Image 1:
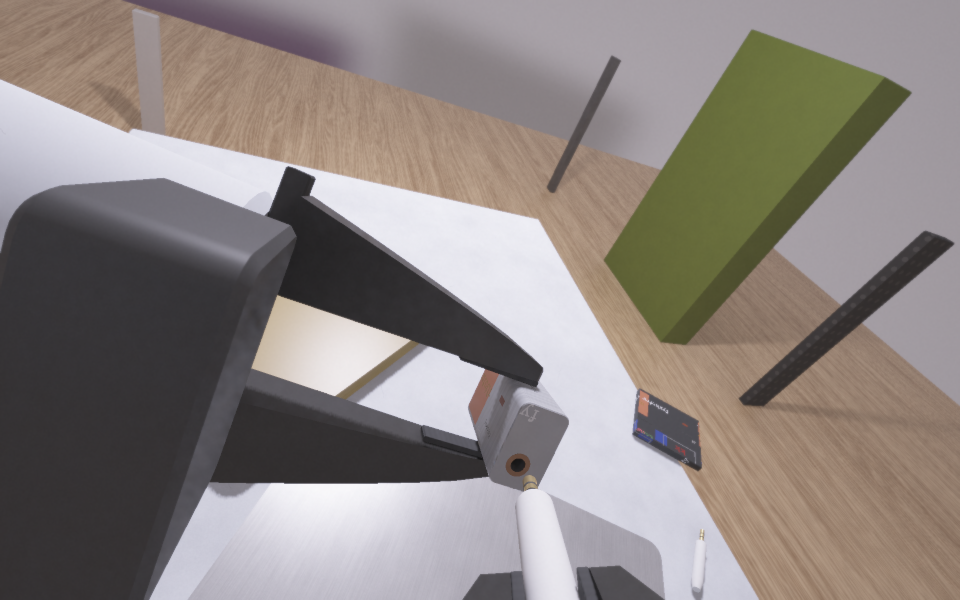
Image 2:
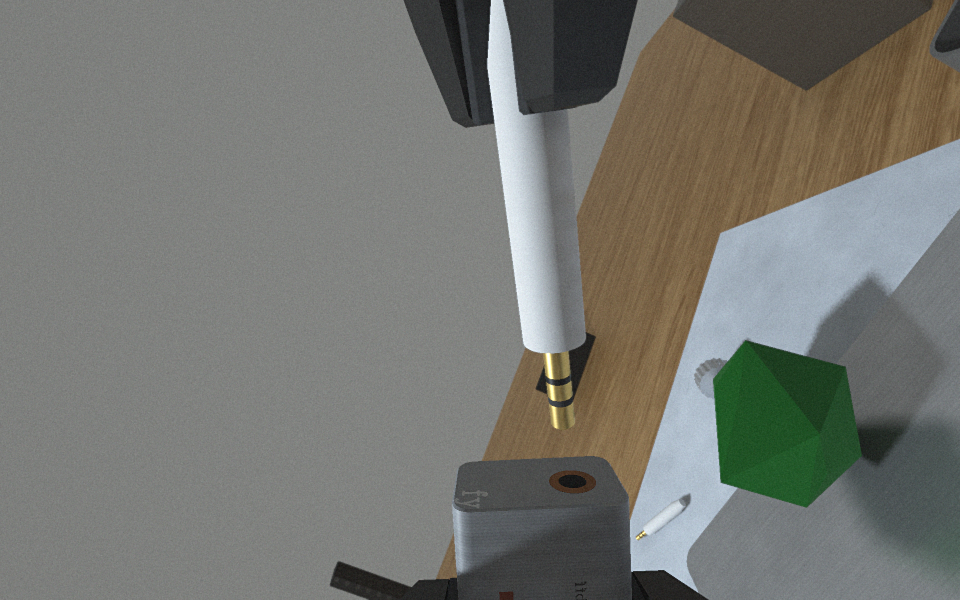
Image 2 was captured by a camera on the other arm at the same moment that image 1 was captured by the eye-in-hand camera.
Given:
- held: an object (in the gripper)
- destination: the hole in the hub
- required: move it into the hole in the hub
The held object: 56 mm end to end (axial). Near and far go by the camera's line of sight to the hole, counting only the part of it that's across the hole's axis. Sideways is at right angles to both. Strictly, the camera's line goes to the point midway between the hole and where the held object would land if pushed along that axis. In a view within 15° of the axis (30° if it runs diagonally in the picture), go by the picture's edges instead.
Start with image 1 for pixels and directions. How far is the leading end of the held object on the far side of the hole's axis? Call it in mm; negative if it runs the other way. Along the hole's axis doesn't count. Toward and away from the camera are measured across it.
-0.3

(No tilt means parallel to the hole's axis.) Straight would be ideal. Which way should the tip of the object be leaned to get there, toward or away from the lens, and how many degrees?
Toward the lens, 14.0°

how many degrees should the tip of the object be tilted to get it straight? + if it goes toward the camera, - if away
+14.0°

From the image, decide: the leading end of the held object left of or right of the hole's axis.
right

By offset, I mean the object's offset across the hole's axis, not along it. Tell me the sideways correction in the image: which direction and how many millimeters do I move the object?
Left, 1.0 mm

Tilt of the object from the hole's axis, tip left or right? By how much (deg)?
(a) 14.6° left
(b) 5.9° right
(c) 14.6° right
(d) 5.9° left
b

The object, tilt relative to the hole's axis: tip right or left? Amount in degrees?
right, 5.9°
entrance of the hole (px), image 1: [517, 465]
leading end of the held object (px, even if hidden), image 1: [529, 481]
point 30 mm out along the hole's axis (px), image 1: [553, 545]
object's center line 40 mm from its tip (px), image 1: [549, 584]
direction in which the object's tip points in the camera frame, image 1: [0.03, -0.02, 1.00]
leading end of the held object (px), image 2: [563, 425]
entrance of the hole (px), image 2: [572, 481]
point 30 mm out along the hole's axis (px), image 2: [564, 278]
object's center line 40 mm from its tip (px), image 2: [533, 140]
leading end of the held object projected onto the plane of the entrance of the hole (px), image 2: [565, 480]
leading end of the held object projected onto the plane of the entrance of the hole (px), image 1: [520, 462]

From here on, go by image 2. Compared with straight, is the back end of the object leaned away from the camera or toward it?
Toward the camera

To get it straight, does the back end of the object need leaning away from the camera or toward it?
Away from the camera
